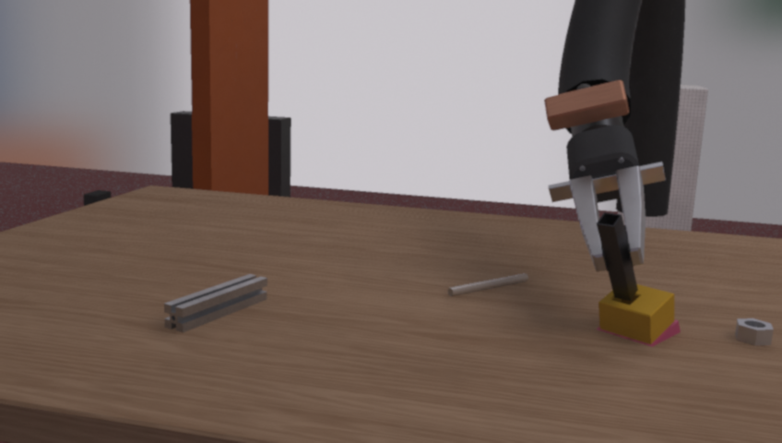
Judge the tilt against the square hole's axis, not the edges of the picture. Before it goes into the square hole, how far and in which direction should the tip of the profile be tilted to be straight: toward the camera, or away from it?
13° toward the camera
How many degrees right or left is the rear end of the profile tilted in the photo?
8° left.
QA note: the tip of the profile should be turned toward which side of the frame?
Left
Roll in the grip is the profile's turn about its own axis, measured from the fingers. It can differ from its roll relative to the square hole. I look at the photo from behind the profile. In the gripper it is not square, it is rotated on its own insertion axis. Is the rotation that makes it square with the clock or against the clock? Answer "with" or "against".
against
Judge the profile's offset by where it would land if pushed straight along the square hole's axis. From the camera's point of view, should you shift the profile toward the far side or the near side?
The near side
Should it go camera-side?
Yes.
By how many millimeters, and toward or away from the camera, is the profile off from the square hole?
2 mm away from the camera.
